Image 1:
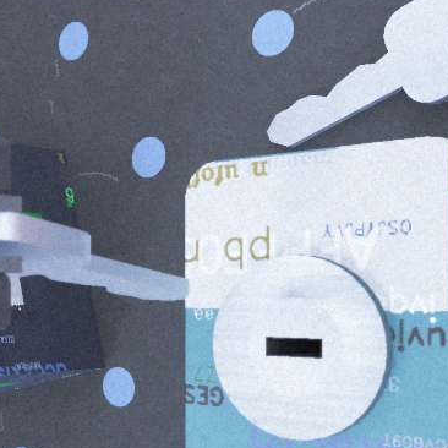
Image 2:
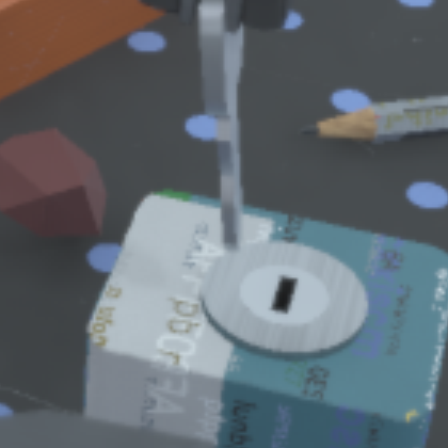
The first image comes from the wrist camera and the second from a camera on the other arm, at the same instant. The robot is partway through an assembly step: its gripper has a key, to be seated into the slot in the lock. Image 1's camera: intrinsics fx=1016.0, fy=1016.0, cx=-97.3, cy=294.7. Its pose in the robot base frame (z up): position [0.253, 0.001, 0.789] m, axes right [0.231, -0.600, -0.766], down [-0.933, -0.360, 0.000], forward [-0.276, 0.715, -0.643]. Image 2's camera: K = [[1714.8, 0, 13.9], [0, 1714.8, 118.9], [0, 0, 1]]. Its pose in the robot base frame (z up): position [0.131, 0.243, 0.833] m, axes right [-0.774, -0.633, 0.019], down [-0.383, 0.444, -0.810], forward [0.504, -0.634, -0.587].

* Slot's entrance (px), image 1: (293, 347)
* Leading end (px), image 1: (177, 292)
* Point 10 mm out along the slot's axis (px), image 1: (253, 350)
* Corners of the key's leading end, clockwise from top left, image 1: (170, 286), (185, 284), (185, 299), (170, 300)
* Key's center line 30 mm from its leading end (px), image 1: (24, 256)
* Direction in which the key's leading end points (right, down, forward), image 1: [0.76, 0.14, 0.64]
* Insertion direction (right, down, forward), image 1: [0.77, 0.00, 0.64]
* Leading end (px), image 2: (233, 246)
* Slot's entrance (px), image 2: (284, 294)
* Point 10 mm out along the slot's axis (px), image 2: (291, 244)
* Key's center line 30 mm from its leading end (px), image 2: (224, 69)
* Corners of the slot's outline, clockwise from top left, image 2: (280, 275), (298, 279), (287, 314), (270, 310)
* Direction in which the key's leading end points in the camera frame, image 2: [0.11, 0.83, 0.54]
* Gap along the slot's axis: 14 mm
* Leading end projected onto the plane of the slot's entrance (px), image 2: (224, 319)
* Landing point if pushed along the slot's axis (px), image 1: (237, 293)
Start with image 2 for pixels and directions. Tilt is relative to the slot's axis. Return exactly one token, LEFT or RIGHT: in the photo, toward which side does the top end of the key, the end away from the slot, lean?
LEFT
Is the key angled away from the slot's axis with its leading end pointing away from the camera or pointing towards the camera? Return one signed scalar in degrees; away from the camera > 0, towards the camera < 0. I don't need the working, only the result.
-1
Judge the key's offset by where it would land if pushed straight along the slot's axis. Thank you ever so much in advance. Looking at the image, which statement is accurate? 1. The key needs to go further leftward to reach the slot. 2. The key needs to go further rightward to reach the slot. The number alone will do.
2
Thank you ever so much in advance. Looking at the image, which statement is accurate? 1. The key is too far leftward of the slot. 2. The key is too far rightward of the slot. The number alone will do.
1
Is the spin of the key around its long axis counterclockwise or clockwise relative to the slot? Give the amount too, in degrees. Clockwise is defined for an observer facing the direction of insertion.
Counterclockwise, 6°
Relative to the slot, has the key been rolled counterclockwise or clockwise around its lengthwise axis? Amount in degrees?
Counterclockwise, 6°
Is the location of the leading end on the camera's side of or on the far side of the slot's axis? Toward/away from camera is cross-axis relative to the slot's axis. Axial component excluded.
Camera's side
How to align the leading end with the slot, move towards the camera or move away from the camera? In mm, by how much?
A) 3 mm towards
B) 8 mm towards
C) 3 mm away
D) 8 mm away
D
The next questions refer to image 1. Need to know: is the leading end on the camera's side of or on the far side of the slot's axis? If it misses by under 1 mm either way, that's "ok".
Far side
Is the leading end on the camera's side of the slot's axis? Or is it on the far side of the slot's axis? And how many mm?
Far side, 8 mm
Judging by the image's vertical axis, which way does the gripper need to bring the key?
Down
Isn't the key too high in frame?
Yes
